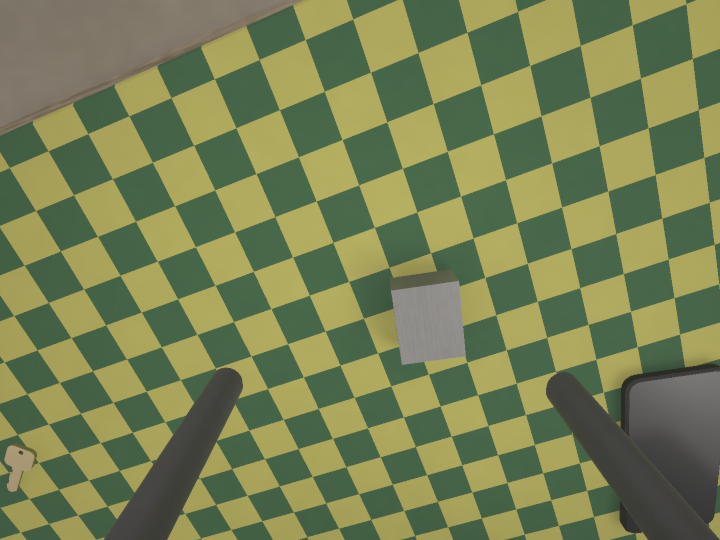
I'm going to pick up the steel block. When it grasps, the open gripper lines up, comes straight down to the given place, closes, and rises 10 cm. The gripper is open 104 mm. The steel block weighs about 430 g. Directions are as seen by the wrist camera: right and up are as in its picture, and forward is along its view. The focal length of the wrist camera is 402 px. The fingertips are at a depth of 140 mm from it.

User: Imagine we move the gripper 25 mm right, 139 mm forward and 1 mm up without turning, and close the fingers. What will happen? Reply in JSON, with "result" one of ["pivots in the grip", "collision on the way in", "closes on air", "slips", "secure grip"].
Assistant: {"result": "secure grip"}

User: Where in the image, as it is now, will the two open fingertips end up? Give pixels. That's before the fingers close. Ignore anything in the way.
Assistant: [337, 324] and [487, 326]

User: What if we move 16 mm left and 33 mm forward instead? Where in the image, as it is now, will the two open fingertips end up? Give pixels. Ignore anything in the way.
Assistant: [229, 359] and [471, 363]

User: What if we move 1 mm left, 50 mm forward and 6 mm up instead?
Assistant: [271, 338] and [492, 341]

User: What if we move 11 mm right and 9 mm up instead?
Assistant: [275, 353] and [576, 357]
